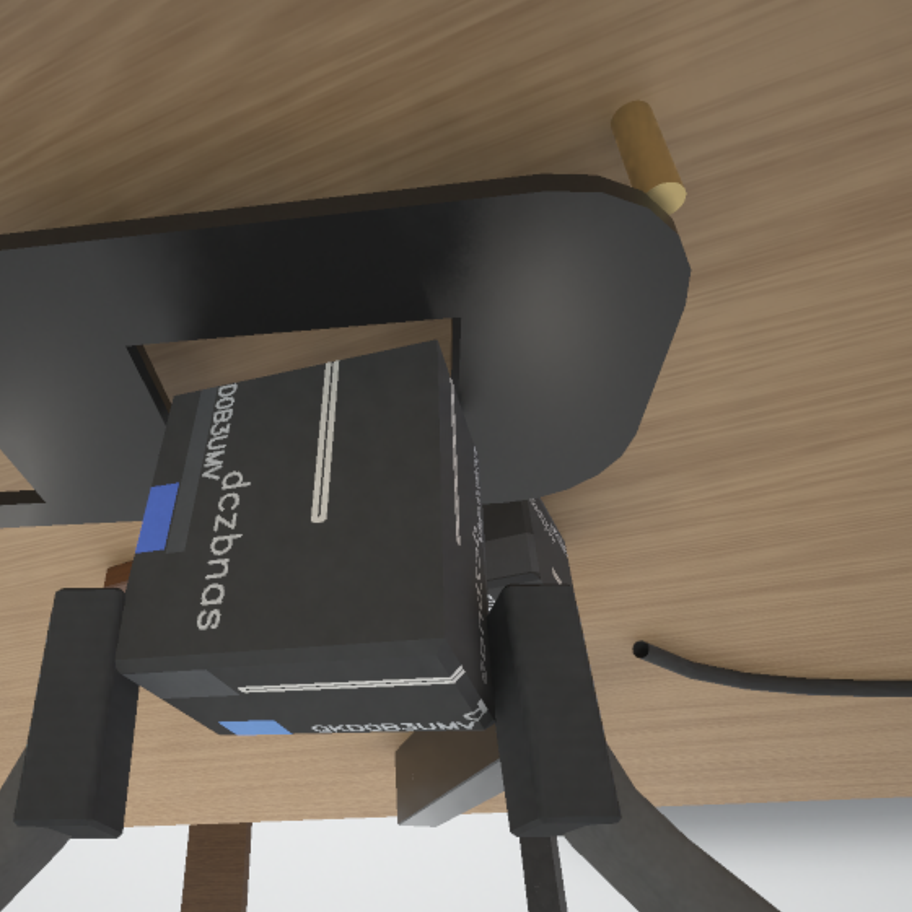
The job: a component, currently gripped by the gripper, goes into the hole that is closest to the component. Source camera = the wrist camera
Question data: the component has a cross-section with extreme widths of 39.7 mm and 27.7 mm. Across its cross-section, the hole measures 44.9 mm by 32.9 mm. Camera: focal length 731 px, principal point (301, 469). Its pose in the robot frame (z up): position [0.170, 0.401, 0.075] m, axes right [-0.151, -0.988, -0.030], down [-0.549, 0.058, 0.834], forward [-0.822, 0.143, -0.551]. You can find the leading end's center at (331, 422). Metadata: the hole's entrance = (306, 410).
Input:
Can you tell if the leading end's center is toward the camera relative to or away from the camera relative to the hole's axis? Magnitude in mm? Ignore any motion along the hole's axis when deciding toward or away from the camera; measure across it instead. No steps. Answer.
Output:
toward, 1 mm
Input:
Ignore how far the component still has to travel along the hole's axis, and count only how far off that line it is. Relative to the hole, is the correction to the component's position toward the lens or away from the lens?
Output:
Away from the lens
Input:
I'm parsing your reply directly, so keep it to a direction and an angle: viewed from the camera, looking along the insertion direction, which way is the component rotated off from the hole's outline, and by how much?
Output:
counterclockwise 14°
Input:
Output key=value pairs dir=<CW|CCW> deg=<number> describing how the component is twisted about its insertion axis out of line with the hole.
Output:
dir=CCW deg=14
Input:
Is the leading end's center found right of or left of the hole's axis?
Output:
right
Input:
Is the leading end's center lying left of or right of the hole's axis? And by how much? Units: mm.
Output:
right, 4 mm
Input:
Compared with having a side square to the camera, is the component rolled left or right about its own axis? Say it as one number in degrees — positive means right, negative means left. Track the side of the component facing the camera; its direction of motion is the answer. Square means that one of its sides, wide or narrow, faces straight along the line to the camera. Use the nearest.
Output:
-23
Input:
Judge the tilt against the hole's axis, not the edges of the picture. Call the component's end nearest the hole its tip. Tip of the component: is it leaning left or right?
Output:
Right.
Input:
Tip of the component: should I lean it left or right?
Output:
Left.
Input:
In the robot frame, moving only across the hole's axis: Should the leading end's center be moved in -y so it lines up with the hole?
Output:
no
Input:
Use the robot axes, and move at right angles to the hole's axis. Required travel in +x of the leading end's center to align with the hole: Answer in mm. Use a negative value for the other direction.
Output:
0
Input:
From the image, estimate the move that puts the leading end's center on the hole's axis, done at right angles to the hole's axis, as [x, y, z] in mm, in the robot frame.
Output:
[-0.2, 4.0, 0.0]
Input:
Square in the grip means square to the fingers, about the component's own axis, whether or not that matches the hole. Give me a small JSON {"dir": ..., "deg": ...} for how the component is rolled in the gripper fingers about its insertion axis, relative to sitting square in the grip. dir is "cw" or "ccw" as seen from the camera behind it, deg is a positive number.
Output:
{"dir": "ccw", "deg": 21}
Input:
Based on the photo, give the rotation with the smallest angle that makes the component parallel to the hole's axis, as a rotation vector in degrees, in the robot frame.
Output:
[3, -2, 0]
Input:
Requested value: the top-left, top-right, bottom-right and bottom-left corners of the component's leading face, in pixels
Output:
(186, 393), (430, 340), (469, 450), (257, 484)
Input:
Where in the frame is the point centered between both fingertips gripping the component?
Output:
(313, 607)
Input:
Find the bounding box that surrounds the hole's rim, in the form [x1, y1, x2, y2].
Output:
[134, 323, 453, 475]
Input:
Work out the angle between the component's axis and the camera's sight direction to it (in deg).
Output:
51 degrees
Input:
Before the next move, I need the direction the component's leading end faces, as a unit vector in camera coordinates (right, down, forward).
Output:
[0.09, -0.82, 0.57]
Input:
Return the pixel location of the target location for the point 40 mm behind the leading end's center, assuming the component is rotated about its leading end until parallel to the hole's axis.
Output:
(328, 680)
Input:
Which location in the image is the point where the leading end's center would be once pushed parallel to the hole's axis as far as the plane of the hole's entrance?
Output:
(331, 407)
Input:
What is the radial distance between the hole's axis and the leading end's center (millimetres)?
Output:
4 mm
